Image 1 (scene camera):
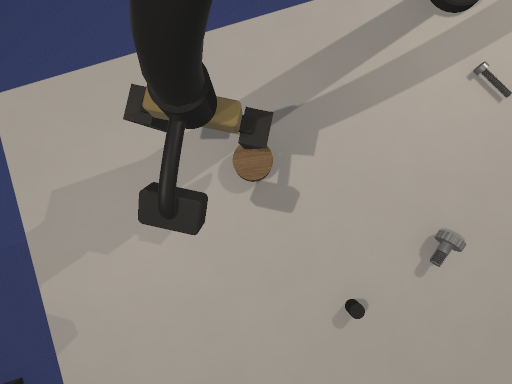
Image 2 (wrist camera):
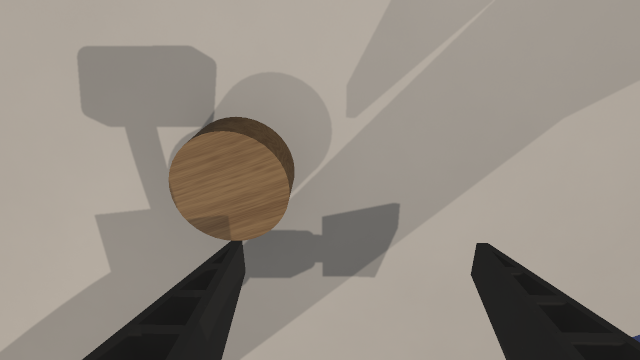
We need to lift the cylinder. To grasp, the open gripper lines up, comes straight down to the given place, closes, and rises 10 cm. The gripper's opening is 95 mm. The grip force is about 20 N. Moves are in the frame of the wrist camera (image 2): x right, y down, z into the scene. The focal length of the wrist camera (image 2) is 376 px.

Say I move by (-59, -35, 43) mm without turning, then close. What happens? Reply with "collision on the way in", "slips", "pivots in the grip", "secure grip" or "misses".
secure grip

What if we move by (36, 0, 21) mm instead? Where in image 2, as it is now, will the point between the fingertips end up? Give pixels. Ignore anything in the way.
(429, 248)
